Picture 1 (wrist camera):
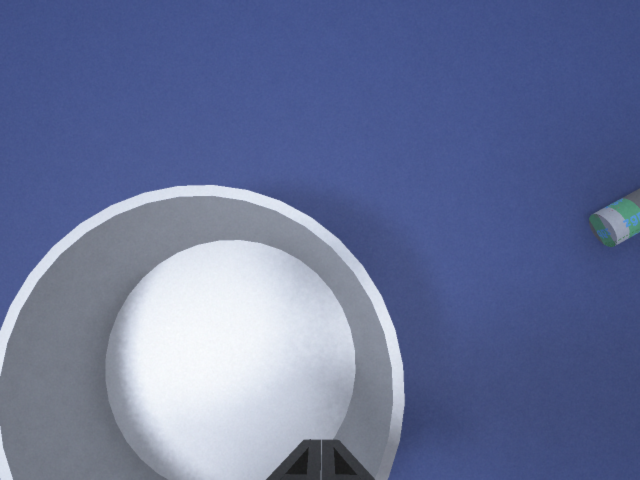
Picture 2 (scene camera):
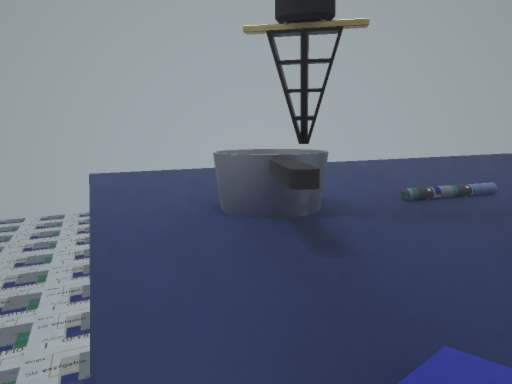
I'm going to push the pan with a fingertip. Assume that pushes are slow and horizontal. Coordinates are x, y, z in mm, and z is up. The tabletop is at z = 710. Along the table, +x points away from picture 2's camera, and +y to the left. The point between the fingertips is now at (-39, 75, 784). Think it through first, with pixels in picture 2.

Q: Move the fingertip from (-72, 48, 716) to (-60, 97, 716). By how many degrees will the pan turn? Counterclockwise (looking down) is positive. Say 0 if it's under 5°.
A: Center of mass: (271, 186)
Path: (334, 212) to (284, 210)
Looking along the push, its line passes 36 mm left of the center of mass.
Pushing on the left turns it clockwise.
Answer: -27
